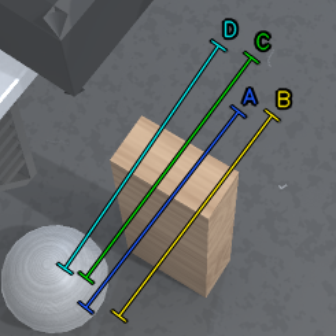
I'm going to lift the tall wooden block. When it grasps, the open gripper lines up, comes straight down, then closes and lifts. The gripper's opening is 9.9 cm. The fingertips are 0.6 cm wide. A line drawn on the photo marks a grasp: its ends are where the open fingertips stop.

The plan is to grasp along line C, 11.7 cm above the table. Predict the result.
The fingers miss it, and close on air.
